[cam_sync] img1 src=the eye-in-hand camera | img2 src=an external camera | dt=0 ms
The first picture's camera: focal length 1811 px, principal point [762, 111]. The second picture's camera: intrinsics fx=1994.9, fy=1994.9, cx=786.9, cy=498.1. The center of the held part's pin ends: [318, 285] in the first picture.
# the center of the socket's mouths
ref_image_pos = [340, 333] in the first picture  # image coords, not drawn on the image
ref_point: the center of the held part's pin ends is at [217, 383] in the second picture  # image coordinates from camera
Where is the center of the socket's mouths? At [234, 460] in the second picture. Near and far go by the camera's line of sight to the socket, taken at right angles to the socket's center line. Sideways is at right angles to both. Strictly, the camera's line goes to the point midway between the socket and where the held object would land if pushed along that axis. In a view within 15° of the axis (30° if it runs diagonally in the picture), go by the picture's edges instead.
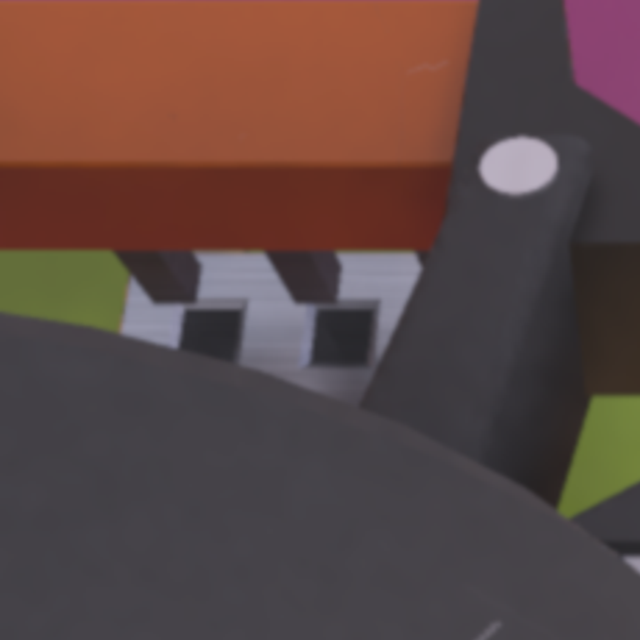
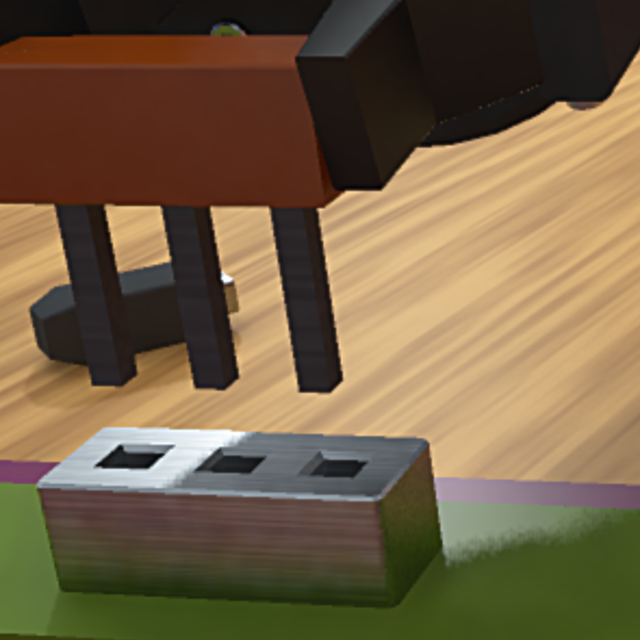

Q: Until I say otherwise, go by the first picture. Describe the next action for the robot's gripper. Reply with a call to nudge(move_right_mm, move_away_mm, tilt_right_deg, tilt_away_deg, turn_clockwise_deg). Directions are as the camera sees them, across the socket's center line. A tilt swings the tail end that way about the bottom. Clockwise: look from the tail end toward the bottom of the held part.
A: nudge(-0.4, -0.6, 0, 0, 0)
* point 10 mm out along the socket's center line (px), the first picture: [316, 290]
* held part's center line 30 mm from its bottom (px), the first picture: [227, 121]
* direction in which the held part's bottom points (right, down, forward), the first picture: [0.00, 0.47, 0.88]
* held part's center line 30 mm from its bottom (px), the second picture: [168, 109]
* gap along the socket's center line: 9.4 mm
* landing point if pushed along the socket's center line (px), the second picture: [231, 462]
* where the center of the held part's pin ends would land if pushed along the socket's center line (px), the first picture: [341, 325]
